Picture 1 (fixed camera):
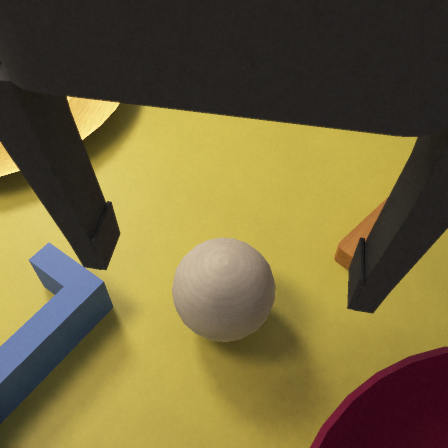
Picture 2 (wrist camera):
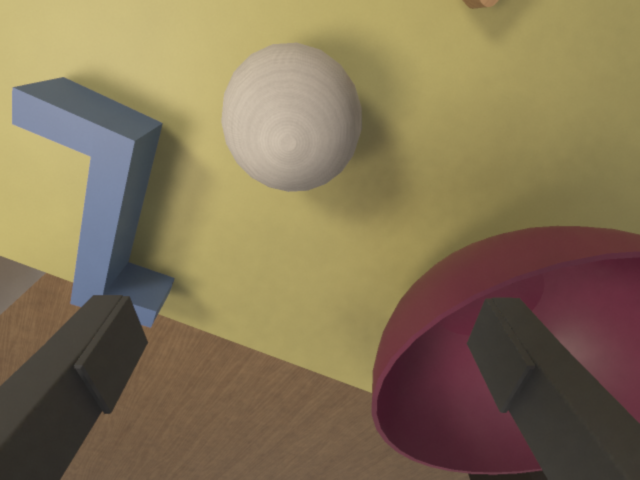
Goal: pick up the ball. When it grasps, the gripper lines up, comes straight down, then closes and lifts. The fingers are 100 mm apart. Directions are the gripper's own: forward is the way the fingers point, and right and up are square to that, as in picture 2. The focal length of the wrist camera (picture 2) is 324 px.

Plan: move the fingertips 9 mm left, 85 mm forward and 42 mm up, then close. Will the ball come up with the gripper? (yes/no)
yes

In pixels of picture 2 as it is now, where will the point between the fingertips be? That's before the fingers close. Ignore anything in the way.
(293, 109)

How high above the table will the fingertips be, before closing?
29 mm
